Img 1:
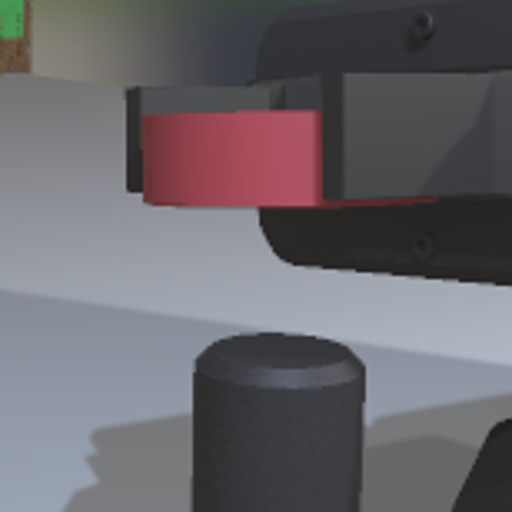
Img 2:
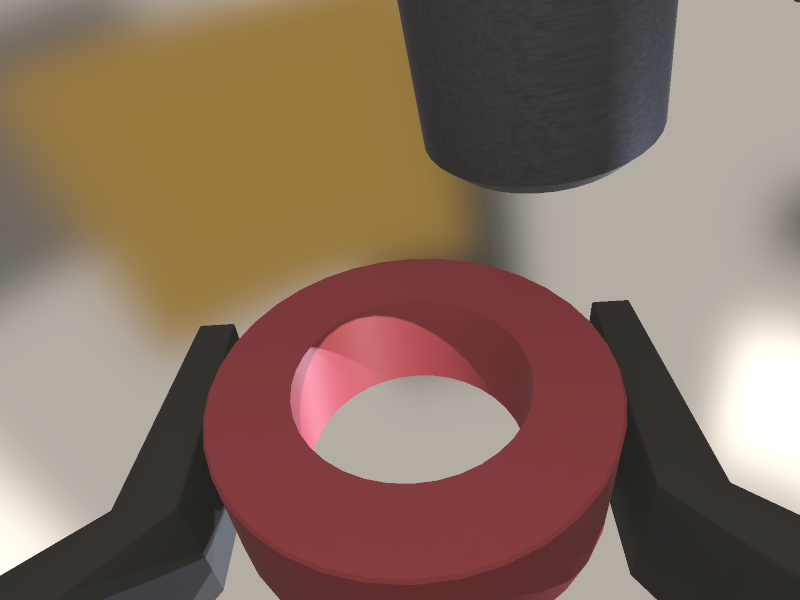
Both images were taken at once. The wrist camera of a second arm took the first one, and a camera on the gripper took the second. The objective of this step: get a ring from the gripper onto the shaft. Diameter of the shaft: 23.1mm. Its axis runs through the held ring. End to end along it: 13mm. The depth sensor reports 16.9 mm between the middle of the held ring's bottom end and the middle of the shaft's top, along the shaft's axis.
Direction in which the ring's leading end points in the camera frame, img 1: [0.02, 1.00, 0.07]
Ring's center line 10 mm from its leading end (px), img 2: (417, 439)
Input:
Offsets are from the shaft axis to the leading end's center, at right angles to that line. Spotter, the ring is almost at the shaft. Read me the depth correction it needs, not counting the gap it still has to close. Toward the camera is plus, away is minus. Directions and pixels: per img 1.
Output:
+21.9 mm
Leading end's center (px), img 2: (410, 379)
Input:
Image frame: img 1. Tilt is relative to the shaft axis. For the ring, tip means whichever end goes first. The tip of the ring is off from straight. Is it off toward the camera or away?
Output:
toward
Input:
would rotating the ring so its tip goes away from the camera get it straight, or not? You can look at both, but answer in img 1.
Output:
yes
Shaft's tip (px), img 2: (540, 139)
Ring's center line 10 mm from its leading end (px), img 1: (288, 132)
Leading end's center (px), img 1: (289, 201)
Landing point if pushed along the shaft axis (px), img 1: (286, 313)
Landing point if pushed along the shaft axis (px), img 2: (375, 253)
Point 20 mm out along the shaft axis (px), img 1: (283, 203)
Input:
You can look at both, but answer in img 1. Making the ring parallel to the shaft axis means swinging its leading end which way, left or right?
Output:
Left
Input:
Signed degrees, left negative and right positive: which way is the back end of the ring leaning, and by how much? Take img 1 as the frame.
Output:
-2°
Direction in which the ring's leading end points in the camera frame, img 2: [-0.08, -0.77, -0.64]
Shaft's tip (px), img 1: (279, 350)
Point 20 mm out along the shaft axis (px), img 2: (548, 287)
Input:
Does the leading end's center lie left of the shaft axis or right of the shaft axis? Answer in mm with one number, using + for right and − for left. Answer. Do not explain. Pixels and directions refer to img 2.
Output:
-16.7
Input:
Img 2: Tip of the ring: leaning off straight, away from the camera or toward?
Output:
Away
